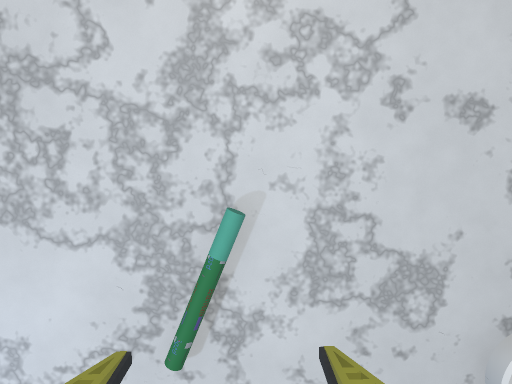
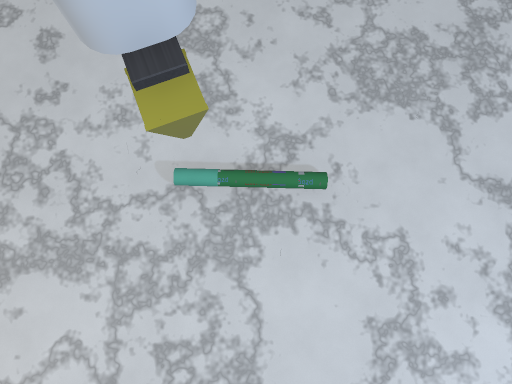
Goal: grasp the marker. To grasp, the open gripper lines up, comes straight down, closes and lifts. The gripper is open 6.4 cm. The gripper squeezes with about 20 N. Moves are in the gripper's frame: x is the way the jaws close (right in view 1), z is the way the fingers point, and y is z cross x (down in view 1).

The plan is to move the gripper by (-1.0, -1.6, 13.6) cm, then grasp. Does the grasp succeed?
No

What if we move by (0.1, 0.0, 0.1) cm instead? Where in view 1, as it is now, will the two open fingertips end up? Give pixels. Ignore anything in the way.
(135, 354) and (319, 350)

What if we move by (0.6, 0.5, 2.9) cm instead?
(172, 324) and (317, 321)

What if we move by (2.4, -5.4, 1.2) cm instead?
(202, 193) and (377, 190)

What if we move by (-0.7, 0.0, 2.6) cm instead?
(138, 319) and (288, 315)

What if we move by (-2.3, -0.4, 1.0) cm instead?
(80, 329) and (252, 325)

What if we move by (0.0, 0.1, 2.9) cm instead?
(157, 317) and (304, 314)

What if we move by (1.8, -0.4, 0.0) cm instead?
(183, 345) and (370, 341)
